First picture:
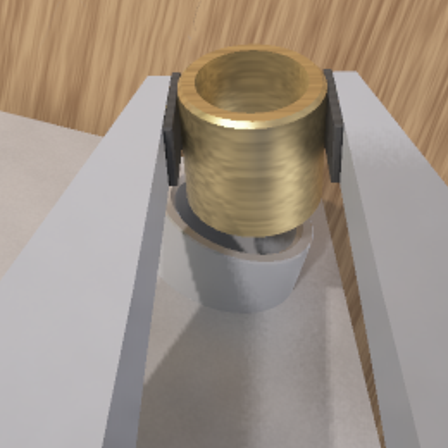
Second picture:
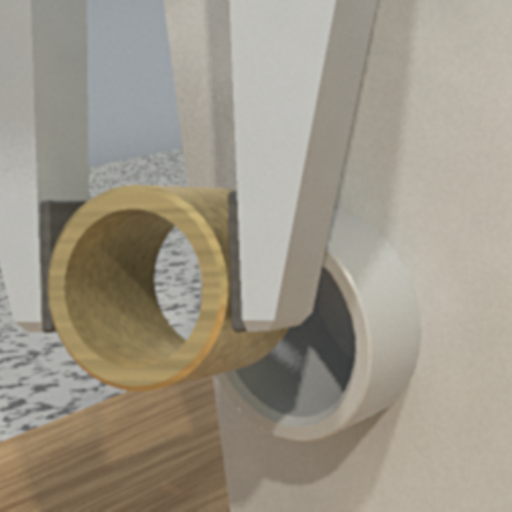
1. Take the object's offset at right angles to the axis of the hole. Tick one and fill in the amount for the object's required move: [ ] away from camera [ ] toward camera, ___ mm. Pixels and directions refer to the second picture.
Away from camera, 3.7 mm

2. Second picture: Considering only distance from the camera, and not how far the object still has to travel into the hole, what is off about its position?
It is too close to the camera

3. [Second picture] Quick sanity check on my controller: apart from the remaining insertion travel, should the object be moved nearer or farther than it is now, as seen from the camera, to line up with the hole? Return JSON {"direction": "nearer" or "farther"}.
{"direction": "farther"}

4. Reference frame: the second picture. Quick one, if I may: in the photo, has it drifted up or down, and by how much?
Up, 10.8 mm

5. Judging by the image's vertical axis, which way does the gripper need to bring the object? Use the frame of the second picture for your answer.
Down

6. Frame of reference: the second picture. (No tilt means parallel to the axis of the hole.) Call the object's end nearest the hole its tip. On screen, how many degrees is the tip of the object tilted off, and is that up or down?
4.3°, down

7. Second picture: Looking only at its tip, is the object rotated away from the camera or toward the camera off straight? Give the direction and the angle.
Away from the camera, 20.5°
